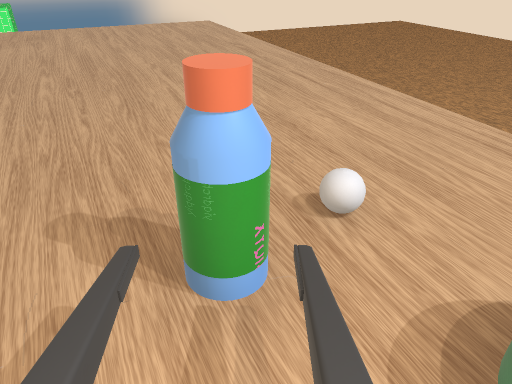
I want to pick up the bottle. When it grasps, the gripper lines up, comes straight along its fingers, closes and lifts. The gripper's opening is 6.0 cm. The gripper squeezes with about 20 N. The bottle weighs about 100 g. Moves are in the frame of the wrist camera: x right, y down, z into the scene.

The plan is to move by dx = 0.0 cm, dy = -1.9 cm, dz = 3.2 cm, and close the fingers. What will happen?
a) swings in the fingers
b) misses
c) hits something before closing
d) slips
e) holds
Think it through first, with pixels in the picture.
Open fingertips: (159, 198) and (286, 198)
Their height above the table: 4.8 cm
Way in: clear.
The fingers overlap it by 1.8 cm from their tips.
Width at the pads: 4.3 cm
Once gripped, the pads press on it about 15° from head-on.
Weight: about 100 g
Center of mass: (223, 194)
The pads can hold that.
Answer: e

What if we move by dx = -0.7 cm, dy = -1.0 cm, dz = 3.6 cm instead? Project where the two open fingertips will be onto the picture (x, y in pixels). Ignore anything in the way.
(147, 218) and (272, 218)

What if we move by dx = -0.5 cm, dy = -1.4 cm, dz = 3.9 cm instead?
(151, 208) and (275, 208)

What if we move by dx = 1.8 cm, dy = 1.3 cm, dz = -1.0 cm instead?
(181, 290) and (346, 289)

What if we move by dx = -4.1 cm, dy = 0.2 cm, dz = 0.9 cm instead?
(45, 252) and (192, 251)

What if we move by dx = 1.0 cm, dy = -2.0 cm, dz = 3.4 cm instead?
(181, 198) and (308, 197)

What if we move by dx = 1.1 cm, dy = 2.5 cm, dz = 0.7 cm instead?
(171, 308) and (320, 307)

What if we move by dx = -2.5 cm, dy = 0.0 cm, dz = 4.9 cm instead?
(118, 236) and (235, 235)
